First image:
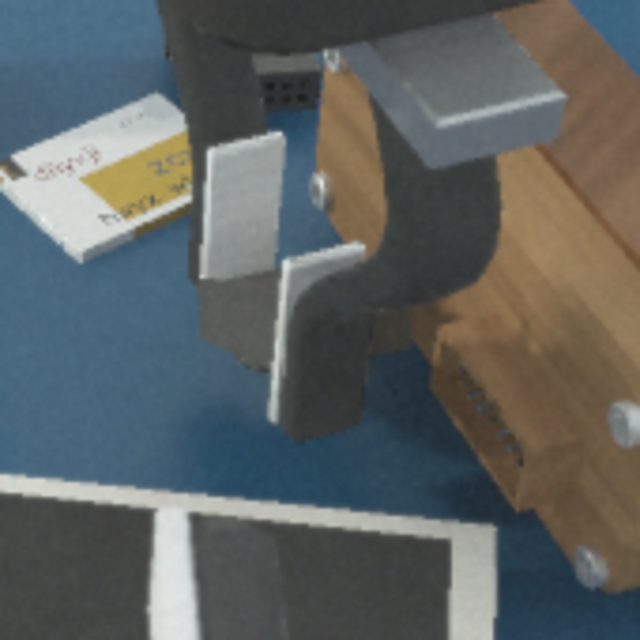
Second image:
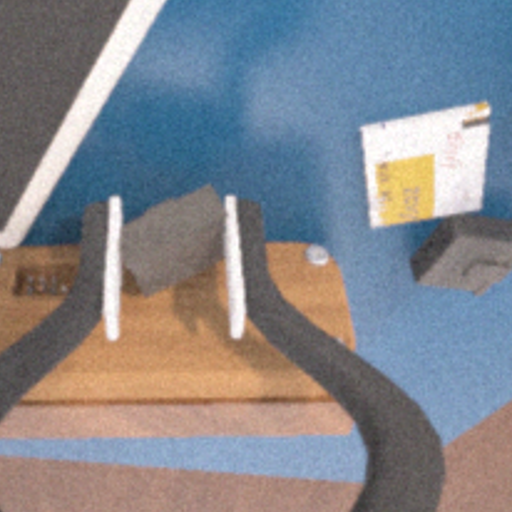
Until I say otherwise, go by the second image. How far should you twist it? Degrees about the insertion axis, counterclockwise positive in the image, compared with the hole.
-24
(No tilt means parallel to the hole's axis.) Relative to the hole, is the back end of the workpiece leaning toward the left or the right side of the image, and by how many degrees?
Toward the left side, 9 degrees
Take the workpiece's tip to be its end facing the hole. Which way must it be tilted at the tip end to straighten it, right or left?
left
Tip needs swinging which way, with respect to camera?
Toward the camera.
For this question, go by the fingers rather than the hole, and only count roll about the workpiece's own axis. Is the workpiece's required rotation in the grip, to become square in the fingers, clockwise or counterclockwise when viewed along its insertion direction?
Clockwise
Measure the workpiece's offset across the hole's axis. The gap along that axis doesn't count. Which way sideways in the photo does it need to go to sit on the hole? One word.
left
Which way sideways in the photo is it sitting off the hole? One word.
right
